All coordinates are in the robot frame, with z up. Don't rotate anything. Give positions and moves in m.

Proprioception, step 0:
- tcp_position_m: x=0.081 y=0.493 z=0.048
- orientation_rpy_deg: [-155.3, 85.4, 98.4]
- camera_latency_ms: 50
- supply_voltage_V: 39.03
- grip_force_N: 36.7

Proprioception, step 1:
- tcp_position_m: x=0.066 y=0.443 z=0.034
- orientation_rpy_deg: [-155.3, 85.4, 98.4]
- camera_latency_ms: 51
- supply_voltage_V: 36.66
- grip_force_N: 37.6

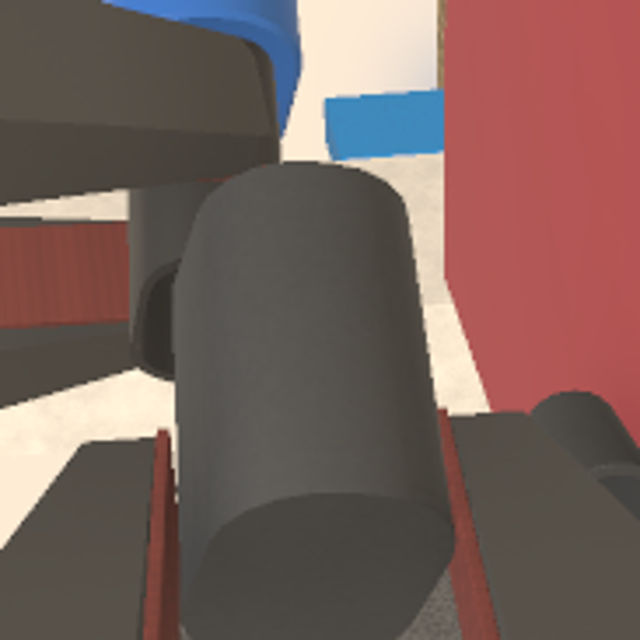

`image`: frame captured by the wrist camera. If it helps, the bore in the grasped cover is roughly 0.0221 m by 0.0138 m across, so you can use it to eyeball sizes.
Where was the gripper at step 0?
x=0.081 y=0.493 z=0.048
